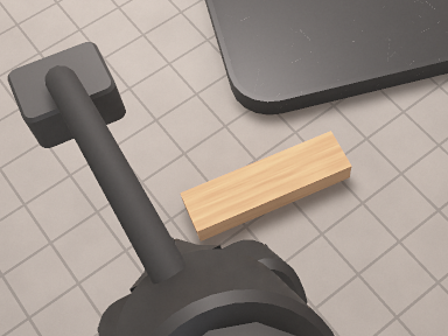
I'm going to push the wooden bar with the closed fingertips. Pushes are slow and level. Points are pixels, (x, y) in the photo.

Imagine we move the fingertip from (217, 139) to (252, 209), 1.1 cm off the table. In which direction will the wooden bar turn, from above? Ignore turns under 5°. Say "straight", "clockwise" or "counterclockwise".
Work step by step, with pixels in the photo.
In the photo, it goes mostly down.
The center of mass is at (267, 185).
The push's line passes left of the center of mass.
Pushing down, left of the center of mass, turns it counterclockwise.
Answer: counterclockwise
